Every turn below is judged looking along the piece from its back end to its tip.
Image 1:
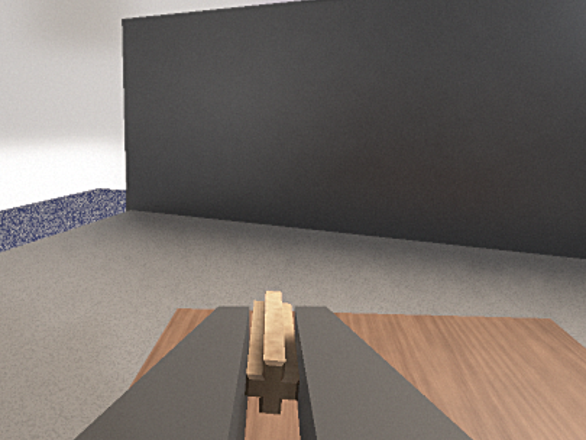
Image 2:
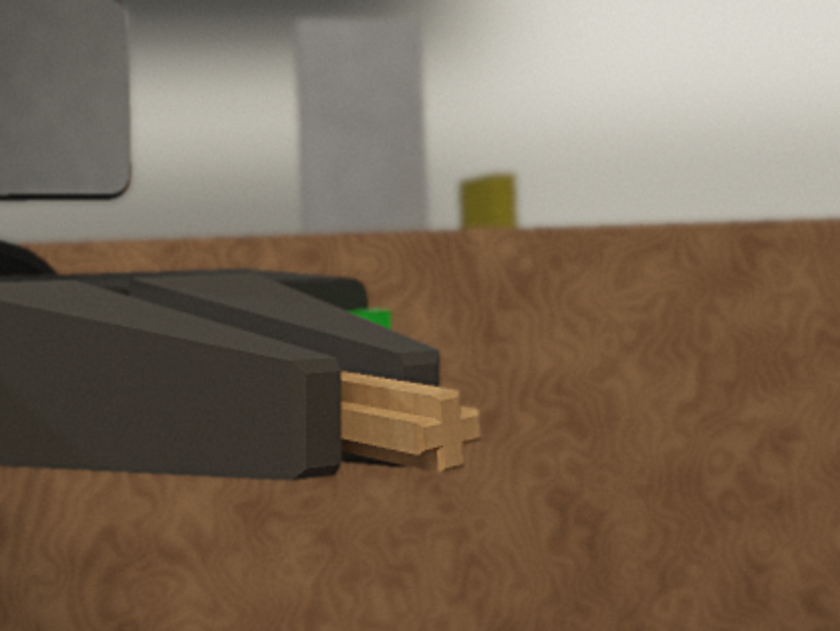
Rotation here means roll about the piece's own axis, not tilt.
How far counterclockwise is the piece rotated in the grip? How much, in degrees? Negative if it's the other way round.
-5.4
